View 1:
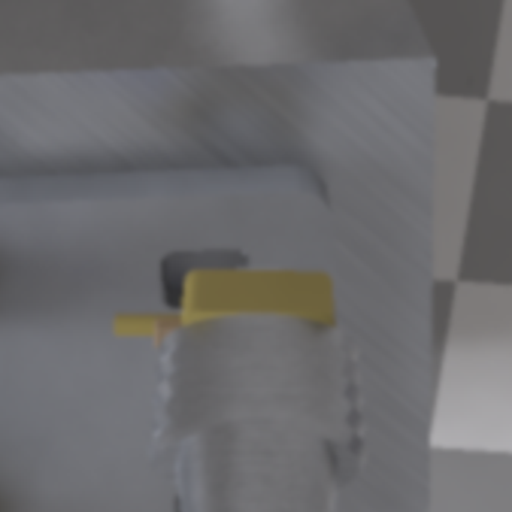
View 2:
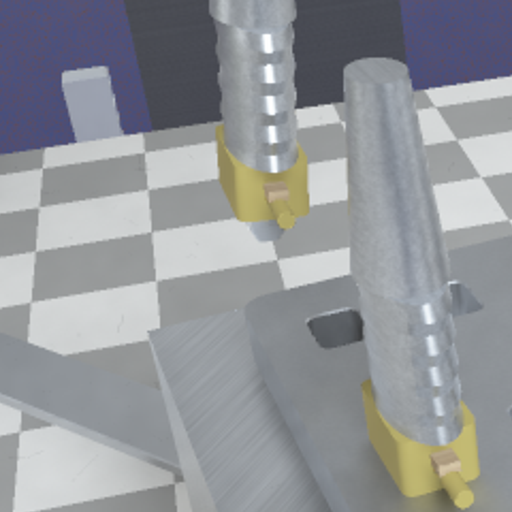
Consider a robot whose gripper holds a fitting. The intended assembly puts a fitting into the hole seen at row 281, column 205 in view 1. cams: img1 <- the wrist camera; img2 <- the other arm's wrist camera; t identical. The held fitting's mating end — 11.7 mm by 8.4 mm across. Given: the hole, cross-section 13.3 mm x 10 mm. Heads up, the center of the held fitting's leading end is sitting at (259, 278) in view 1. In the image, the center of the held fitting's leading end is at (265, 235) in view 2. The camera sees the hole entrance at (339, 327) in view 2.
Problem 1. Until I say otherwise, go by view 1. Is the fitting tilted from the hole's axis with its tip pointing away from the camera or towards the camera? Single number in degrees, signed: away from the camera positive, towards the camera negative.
-6
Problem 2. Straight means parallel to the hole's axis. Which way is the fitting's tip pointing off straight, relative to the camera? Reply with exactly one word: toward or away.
toward
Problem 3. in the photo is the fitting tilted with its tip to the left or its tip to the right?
right
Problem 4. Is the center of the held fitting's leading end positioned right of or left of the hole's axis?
right
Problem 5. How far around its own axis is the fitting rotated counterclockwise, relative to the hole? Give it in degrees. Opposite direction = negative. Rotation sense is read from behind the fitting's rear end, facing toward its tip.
-2
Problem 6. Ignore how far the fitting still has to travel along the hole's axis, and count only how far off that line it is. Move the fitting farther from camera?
Yes
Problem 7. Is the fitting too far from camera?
No
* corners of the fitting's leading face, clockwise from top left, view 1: (241, 267), (277, 267), (277, 289), (241, 289)
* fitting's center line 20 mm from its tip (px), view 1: (258, 361)
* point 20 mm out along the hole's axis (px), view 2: (324, 230)
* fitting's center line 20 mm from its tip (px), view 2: (259, 131)
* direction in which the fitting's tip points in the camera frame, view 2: [-0.05, 0.83, 0.56]
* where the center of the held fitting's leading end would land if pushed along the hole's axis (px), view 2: (281, 320)
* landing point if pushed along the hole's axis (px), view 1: (255, 226)
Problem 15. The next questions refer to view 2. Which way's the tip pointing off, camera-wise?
Away from the camera.
